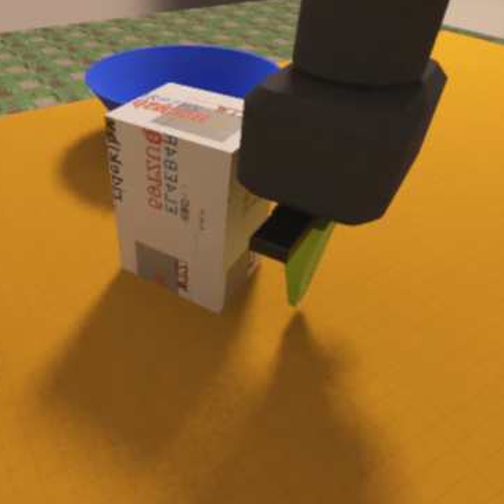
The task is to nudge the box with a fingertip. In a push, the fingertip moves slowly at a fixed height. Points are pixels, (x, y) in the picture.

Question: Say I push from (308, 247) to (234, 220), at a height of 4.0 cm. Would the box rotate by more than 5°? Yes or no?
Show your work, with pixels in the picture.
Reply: In the picture, it goes mostly left.
The center of mass is at (193, 197). Projected to the push's height, it's at (193, 204).
The push's line passes through the center of mass.
Pushing left, through the center of mass, slides it with almost no turn.
Answer: No
